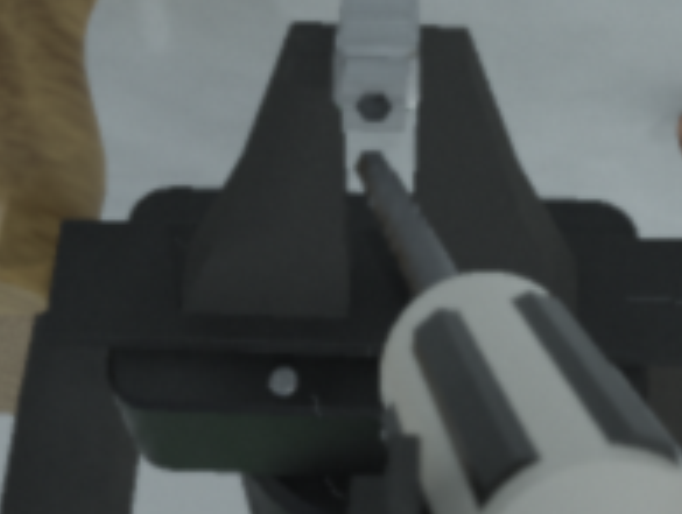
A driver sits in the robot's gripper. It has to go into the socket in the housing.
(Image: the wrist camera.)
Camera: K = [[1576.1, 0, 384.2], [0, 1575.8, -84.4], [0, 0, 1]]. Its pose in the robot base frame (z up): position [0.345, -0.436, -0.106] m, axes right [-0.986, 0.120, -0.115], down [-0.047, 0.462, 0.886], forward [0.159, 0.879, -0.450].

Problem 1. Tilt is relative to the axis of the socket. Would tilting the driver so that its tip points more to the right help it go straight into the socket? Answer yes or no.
yes
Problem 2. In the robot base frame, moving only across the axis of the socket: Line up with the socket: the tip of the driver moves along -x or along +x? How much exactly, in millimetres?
0.1 mm +x
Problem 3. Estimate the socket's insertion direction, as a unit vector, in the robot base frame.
[0.14, 0.63, -0.76]
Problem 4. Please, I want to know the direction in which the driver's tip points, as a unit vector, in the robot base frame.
[0.27, 0.84, -0.47]
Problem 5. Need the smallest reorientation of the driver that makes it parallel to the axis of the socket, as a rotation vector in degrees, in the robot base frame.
[-20, 9, 3]
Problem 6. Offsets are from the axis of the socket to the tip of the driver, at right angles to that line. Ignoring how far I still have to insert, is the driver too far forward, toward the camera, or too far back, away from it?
It's too far back.
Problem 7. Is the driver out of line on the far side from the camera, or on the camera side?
On the far side from the camera, 1.8 mm.
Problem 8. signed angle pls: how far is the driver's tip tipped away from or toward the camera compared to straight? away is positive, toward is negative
+21°
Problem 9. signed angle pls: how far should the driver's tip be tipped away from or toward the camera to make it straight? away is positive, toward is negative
-21°
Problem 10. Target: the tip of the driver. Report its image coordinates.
(371, 165)
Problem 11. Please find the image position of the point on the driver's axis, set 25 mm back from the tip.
(397, 213)
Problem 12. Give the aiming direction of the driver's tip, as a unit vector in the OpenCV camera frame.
[-0.12, -0.04, 0.99]
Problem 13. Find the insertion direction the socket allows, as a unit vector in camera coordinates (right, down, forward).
[0.03, -0.39, 0.92]
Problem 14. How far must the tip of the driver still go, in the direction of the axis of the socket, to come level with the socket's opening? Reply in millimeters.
11.1 mm
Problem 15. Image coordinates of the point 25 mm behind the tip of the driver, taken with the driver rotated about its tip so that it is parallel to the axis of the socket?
(363, 290)
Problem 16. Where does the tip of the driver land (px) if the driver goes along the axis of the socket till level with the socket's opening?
(374, 119)
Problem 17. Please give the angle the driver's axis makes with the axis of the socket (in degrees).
22
